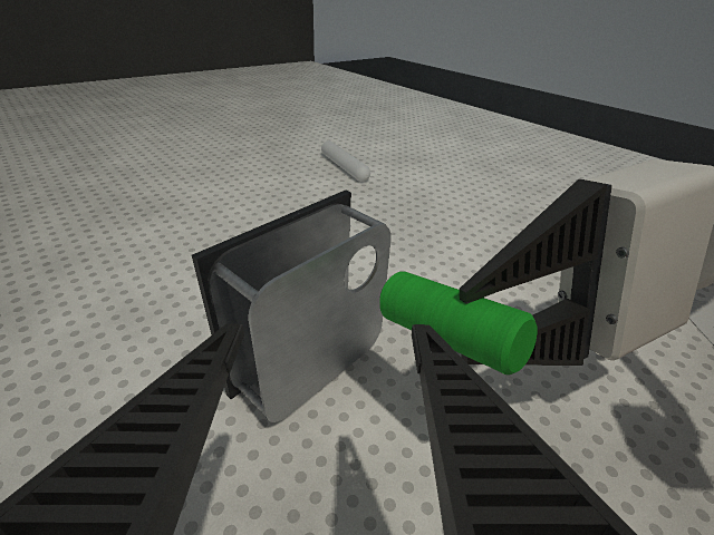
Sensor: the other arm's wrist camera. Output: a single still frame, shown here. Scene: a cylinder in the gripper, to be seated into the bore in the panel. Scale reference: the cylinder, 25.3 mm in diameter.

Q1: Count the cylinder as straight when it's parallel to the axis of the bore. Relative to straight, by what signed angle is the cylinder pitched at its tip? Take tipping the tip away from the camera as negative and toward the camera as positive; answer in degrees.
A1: -14°
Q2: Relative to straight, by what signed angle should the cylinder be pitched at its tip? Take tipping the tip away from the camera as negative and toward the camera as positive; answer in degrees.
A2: +14°
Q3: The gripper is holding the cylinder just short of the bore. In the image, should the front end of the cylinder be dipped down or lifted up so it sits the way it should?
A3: up
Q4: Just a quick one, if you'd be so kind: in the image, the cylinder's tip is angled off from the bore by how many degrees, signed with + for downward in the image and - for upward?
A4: +7°
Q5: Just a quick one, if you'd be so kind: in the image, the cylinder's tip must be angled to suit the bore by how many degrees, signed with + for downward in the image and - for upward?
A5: -7°
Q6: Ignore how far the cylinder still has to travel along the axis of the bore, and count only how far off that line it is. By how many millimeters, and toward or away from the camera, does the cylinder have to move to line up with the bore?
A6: 4 mm away from the camera.
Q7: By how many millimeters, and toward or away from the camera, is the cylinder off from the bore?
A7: 4 mm toward the camera.
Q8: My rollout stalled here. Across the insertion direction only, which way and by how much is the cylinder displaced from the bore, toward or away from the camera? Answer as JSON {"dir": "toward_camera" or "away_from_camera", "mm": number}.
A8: {"dir": "toward_camera", "mm": 4}
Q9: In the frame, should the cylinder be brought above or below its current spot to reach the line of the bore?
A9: Above
